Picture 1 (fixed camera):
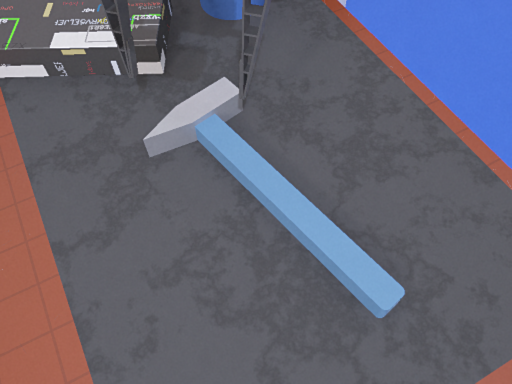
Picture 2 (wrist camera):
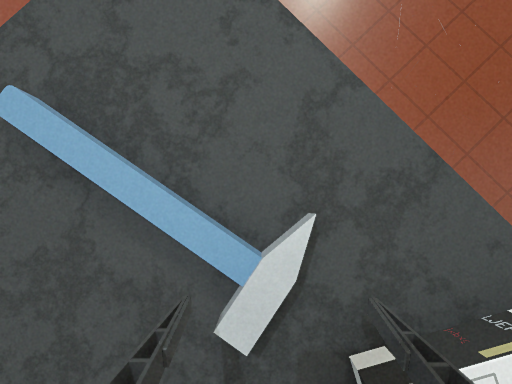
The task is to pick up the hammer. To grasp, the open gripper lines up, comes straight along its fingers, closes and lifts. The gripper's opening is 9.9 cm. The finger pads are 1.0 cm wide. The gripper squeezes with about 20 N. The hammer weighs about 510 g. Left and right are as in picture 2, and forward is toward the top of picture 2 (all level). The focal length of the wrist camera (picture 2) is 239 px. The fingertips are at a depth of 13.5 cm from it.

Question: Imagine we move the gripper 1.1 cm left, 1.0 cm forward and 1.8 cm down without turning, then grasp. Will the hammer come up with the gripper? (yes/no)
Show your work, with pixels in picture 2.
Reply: Open fingertips: [183, 276] and [336, 277]
Their height above the table: 3.2 cm
Way in: clear.
Between the pads: nothing. They close 0.5 cm short of it.
Answer: no

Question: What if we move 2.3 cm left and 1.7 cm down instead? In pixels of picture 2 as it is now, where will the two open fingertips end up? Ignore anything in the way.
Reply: [162, 293] and [318, 294]

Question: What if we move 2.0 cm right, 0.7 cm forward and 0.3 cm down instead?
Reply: [227, 289] and [399, 291]
